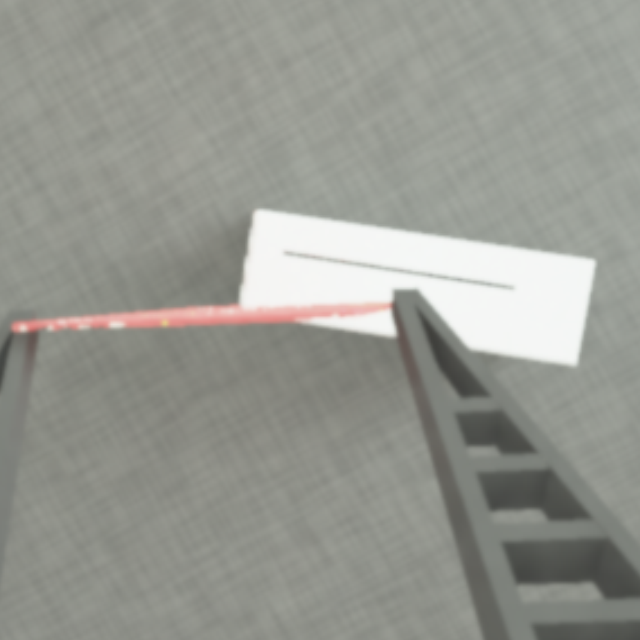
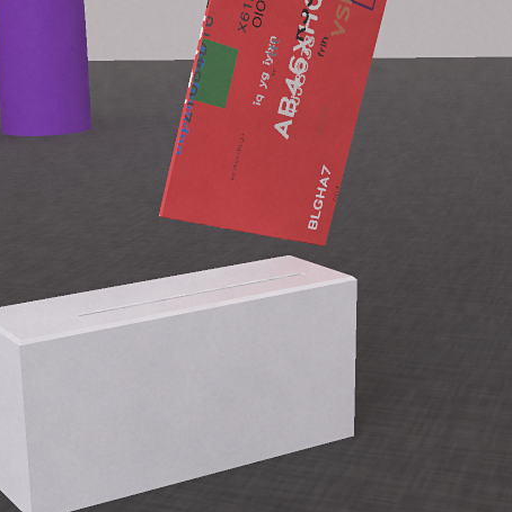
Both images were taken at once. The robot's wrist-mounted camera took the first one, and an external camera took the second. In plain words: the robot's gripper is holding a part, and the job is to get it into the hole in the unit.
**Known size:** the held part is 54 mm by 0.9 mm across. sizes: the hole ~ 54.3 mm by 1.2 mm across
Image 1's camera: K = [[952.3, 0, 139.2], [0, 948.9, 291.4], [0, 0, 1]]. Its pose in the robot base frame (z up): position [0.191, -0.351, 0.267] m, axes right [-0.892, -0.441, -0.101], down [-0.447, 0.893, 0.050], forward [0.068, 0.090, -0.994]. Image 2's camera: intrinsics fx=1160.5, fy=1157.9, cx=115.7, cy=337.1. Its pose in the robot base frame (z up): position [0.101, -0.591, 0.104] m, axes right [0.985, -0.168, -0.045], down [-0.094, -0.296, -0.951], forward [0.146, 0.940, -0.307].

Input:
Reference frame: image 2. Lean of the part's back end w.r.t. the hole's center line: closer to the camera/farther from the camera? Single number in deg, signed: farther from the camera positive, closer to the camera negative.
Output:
10
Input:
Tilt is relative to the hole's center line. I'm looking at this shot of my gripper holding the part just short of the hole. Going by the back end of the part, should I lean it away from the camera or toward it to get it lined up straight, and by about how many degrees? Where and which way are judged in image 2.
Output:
Toward the camera, 10°
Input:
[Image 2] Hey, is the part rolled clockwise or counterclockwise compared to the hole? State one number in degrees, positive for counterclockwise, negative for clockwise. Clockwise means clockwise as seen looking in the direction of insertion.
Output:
12
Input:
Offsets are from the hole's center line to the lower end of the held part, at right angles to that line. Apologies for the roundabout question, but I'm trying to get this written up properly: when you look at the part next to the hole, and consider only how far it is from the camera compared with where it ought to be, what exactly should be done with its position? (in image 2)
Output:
Move it closer to the camera
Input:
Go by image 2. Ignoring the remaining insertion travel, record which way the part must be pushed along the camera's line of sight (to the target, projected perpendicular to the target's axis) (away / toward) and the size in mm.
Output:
Toward, 20.2 mm
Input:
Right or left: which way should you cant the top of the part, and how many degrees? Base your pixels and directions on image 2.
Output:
Left, 14 degrees
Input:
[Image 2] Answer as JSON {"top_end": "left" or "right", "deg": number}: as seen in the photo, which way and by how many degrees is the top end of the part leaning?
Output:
{"top_end": "right", "deg": 14}
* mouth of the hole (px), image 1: [397, 270]
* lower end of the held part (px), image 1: [306, 305]
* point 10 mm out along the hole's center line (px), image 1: [405, 271]
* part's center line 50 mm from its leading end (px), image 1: [243, 313]
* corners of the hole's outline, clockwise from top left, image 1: [287, 251], [510, 285], [509, 290], [287, 256]
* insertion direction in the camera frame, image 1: [0.10, -0.05, 0.99]
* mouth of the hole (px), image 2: [196, 293]
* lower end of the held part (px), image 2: [247, 232]
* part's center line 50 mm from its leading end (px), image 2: [301, 6]
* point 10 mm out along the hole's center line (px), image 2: [194, 246]
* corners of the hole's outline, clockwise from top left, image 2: [82, 313], [297, 273], [300, 274], [85, 314]
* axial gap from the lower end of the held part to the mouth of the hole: 8.1 mm
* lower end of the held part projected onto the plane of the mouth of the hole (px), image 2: [247, 267]
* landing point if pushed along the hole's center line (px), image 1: [304, 303]
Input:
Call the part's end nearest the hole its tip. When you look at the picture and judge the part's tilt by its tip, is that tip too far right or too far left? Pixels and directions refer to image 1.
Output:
The tip is too far right.
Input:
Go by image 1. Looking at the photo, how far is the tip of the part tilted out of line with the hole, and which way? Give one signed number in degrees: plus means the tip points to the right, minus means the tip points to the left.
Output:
17°
